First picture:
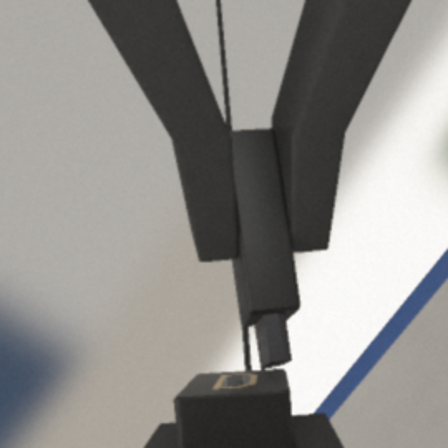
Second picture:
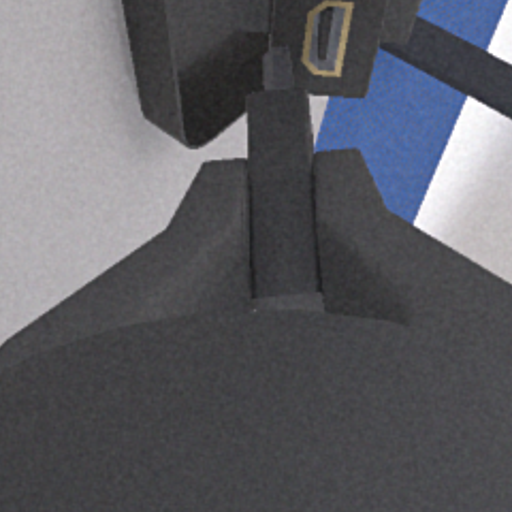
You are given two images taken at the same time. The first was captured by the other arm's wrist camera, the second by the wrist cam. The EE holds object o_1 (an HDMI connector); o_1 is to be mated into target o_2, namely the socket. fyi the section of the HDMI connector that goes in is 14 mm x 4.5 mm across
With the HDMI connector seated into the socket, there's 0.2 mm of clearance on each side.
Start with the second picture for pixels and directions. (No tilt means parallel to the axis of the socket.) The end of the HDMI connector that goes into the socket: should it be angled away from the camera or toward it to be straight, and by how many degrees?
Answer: Away from the camera, 10.8°

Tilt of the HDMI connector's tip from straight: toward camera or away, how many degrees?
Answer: Toward, 10.8°

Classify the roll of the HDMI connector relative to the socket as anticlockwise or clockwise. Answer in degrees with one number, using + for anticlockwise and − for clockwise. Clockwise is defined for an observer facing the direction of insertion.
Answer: 9.8

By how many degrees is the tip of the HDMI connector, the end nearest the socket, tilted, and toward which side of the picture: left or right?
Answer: 3.6° to the left

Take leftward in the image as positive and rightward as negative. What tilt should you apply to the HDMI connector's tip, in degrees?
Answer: -3.6°

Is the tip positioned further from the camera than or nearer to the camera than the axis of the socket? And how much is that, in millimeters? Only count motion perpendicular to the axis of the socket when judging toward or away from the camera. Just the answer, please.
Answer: further, 5.9 mm

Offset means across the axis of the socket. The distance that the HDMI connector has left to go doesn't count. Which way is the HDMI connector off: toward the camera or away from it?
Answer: Away from the camera, 5.9 mm.
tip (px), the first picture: (276, 365)
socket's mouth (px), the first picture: (236, 380)
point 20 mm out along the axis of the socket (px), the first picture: (228, 267)
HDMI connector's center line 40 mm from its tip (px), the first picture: (246, 160)
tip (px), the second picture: (279, 70)
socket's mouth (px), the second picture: (325, 39)
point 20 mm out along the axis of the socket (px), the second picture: (328, 128)
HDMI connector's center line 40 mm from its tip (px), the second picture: (290, 298)
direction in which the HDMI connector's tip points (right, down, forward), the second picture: [-0.09, -0.85, 0.52]
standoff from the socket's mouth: 1.5 mm
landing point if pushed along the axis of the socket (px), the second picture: (279, 64)
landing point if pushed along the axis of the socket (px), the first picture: (277, 373)
